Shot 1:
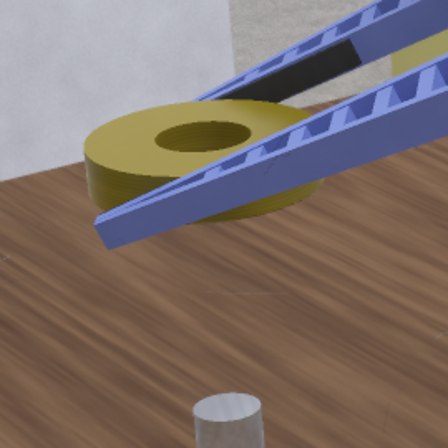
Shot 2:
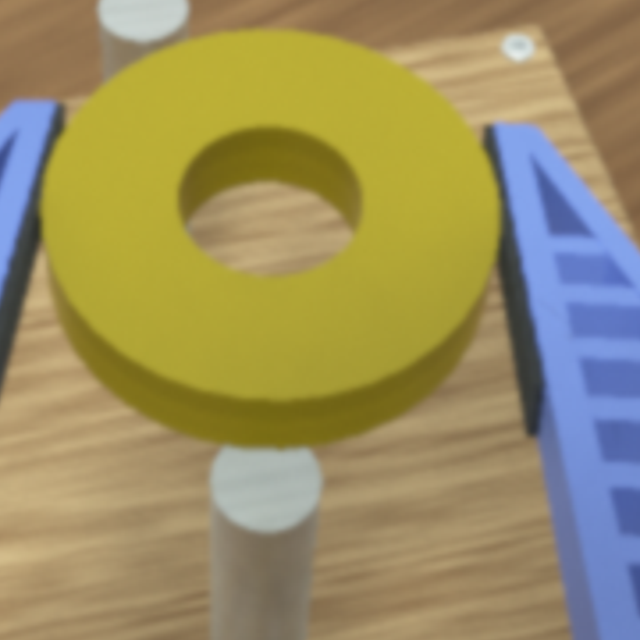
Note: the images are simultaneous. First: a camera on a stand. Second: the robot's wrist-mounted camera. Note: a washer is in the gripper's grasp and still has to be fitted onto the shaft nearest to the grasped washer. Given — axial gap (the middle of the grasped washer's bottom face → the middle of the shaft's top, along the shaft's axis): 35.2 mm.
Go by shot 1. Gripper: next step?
It's lined up and straight, so push it straight on.
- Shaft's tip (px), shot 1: (227, 407)
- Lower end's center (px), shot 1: (207, 183)
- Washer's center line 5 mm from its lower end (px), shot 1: (204, 149)
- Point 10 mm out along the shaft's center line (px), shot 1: (220, 344)
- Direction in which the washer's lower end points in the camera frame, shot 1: [0.03, 0.91, 0.41]
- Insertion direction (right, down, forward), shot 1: [0.03, 0.91, 0.41]
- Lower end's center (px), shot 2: (268, 254)
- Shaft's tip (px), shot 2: (266, 479)
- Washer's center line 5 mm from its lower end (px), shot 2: (269, 214)
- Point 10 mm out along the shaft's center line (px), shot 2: (268, 422)
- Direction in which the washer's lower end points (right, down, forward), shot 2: [-0.01, 0.69, 0.73]
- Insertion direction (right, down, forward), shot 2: [-0.01, 0.69, 0.73]
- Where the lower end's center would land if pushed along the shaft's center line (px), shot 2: (257, 484)
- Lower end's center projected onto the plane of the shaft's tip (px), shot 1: (229, 408)
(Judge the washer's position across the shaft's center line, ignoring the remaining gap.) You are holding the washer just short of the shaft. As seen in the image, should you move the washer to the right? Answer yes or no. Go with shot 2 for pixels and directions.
Yes
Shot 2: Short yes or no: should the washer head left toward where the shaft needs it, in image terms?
No
